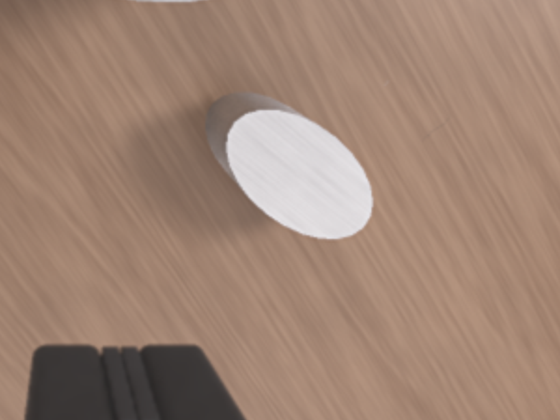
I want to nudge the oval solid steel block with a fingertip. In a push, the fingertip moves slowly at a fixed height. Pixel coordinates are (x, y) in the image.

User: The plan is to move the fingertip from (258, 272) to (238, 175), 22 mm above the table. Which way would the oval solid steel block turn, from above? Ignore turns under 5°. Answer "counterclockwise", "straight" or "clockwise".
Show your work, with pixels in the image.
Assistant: In the image, it goes mostly up.
The center of mass is at (285, 163). Projected to the push's height, it's at (291, 168).
The push's line passes left of the center of mass.
Pushing up, left of the center of mass, turns it clockwise.
Answer: clockwise
